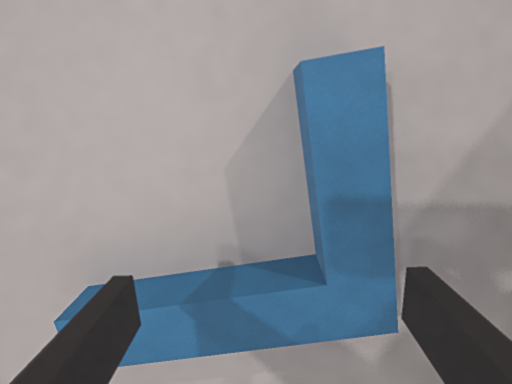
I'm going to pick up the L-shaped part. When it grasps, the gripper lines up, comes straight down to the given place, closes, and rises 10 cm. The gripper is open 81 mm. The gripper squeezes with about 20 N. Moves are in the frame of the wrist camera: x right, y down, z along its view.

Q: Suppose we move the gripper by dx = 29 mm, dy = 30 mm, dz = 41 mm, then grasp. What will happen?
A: A finger hits the L-shaped part on the way in.
